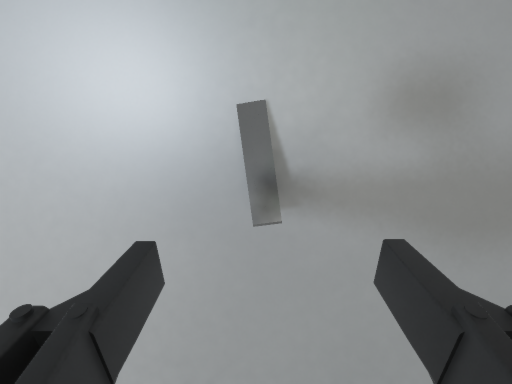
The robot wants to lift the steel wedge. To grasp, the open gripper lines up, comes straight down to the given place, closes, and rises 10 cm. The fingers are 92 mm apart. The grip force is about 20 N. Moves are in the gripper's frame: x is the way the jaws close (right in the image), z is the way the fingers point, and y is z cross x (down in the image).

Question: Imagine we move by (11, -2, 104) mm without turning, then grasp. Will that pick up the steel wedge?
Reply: Yes.

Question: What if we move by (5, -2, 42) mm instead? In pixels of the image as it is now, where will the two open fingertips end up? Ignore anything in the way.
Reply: (196, 212) and (354, 211)

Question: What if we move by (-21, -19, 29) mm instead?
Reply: (136, 196) and (316, 194)

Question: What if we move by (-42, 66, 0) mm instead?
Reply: (105, 362) and (276, 362)

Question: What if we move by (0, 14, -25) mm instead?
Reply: (139, 343) and (404, 344)

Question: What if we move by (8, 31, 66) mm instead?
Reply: (214, 237) and (339, 236)

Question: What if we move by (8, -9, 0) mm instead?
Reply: (176, 246) and (402, 245)

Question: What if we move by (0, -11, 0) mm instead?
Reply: (155, 242) and (382, 240)
